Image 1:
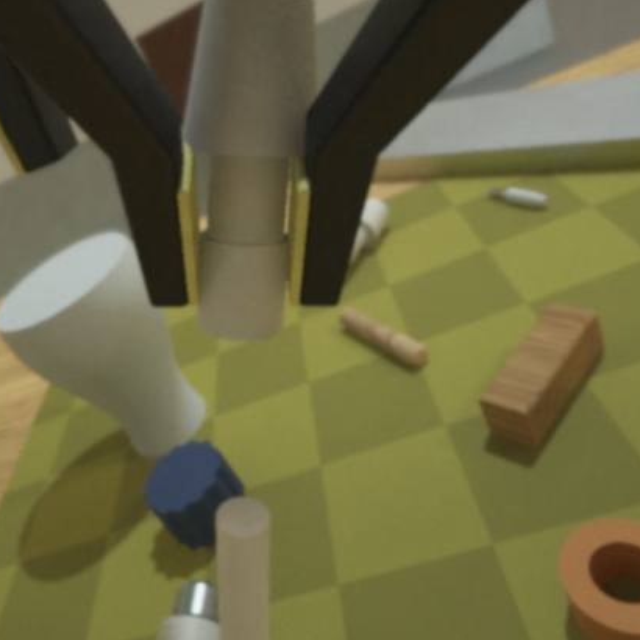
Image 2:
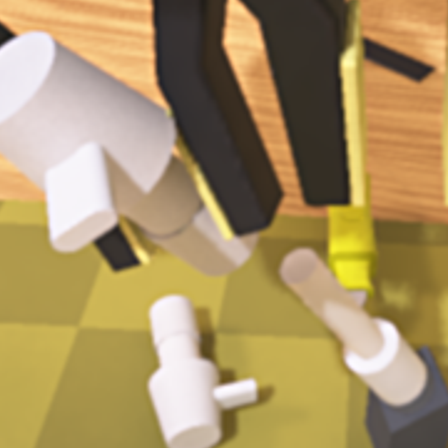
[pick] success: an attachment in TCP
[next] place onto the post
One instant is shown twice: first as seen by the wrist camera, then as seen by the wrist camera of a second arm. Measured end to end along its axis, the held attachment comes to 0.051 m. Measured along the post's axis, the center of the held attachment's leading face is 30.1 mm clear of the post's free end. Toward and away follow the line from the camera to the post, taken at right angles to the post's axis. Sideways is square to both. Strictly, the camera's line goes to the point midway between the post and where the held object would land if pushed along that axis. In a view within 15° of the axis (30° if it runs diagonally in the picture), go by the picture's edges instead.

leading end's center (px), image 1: (239, 324)
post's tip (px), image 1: (243, 516)
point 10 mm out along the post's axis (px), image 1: (242, 468)
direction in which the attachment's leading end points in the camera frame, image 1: [-0.05, 0.95, 0.30]
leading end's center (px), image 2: (226, 240)
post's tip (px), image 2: (298, 266)
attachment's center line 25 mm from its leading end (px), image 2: (135, 173)
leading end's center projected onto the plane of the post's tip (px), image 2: (299, 313)
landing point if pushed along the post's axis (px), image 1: (240, 468)
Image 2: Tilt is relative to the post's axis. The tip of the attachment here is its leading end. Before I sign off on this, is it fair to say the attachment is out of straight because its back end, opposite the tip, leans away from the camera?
No
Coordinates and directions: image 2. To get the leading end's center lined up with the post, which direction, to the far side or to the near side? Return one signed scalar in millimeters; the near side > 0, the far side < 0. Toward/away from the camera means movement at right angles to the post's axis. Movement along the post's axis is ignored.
-10
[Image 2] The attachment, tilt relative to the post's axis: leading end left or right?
right
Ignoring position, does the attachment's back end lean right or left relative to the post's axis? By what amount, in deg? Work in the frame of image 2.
6 degrees left
